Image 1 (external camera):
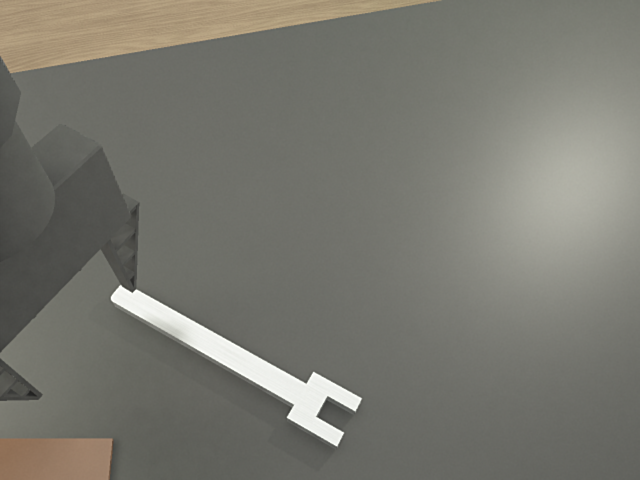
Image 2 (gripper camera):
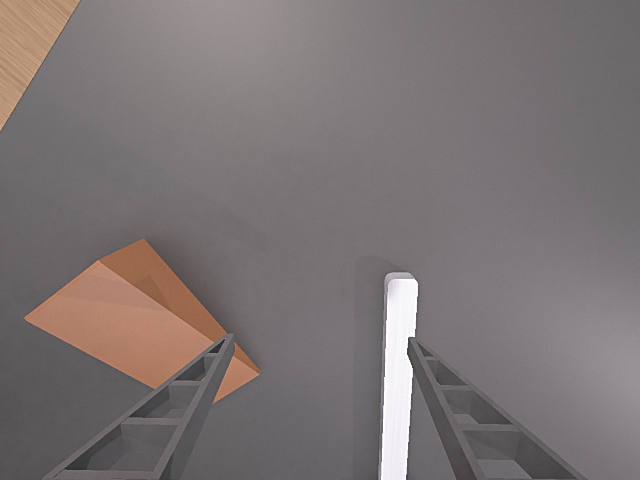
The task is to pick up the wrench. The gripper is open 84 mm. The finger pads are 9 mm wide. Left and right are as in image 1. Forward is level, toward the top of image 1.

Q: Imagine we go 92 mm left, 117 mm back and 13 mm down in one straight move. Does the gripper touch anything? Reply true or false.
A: true
